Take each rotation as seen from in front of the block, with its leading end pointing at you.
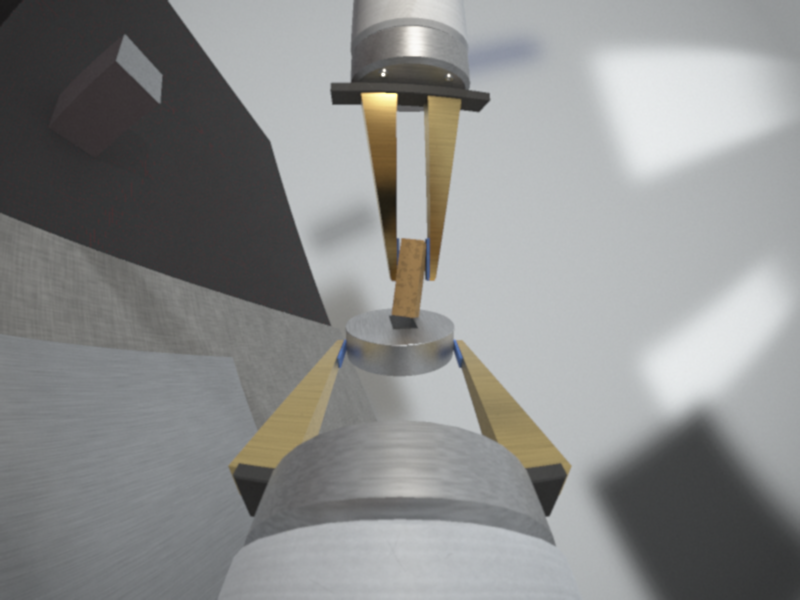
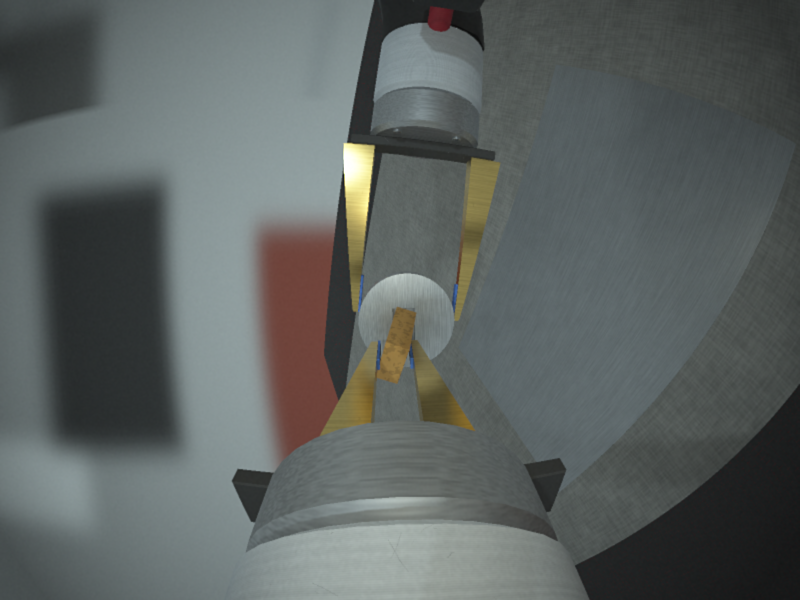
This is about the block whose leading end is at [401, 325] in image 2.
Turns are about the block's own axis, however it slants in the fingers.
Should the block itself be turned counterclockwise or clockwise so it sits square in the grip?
clockwise

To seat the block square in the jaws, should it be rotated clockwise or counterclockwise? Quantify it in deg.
17° clockwise

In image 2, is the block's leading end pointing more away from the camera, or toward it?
away
